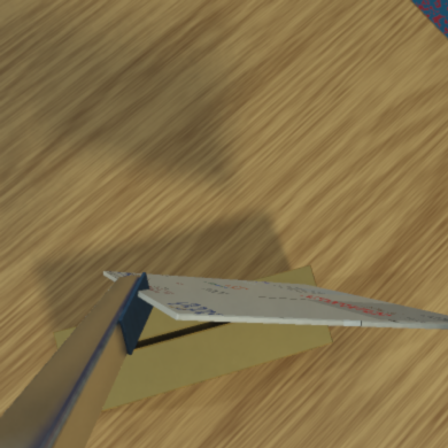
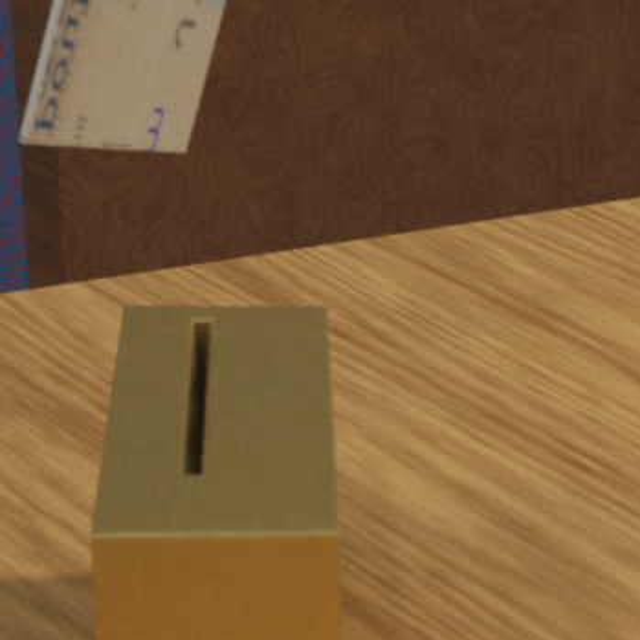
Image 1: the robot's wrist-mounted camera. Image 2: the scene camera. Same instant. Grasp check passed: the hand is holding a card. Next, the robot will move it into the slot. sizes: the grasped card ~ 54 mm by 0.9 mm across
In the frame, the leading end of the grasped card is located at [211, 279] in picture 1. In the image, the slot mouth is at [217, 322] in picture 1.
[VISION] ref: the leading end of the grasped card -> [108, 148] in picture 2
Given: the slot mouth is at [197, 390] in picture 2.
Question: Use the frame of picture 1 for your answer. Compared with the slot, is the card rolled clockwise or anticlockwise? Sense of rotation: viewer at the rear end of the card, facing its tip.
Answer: Clockwise
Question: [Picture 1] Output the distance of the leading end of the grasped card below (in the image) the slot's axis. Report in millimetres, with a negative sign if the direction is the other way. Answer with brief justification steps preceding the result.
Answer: Tip at [211, 279], slot at [217, 322]
Gap along the axis ≈ 29.6 mm
Pushed straight in, it lands at [211, 294]
Its miss has a component of 28.7 px toward the top of the picture
Scale that way ≈ 3.23 px/mm
Offset = 28.7 / 3.23 = 8.9 mm
So: -8.9
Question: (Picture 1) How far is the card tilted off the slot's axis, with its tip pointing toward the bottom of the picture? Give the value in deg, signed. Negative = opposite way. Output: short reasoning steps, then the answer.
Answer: Tip at [211, 279]
50 mm back along its center line: [276, 299]
If it were straight, that would be at [211, 241]
The difference has a component of 52.8 px toward the bottom of the picture
At about 5.03 px/mm, that's 52.8 / 5.03 = 10.5 mm
Its rear end leans asin(10.5 / 50) = 12° that way, so its tip points toward the top of the picture
So: -12
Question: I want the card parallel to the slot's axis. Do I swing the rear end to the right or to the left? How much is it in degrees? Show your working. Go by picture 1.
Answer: Tip at [211, 279]
50 mm back along its center line: [276, 299]
If it were straight, that would be at [211, 241]
The difference has a component of 67.3 px to the right
At about 5.18 px/mm, that's 67.3 / 5.18 = 13.0 mm
Its rear end leans asin(13.0 / 50) = 15° that way, so its tip points to the left
So: Left, 15°
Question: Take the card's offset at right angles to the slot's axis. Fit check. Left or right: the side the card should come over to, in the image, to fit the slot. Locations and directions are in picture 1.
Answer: Right
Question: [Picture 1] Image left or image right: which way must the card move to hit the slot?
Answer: Image right
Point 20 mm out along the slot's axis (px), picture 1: [217, 316]
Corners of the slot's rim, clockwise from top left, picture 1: [125, 344], [300, 296], [302, 302], [126, 351]
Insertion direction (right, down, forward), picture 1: [-0.23, 0.15, 0.96]
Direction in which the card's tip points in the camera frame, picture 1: [-0.47, -0.07, 0.88]
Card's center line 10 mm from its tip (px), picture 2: [130, 64]
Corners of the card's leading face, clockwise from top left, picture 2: [23, 142], [175, 151], [182, 153], [31, 144]
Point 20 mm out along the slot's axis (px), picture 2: [191, 230]
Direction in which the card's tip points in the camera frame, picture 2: [-0.30, 0.94, 0.18]
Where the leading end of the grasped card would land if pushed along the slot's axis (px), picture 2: [120, 388]
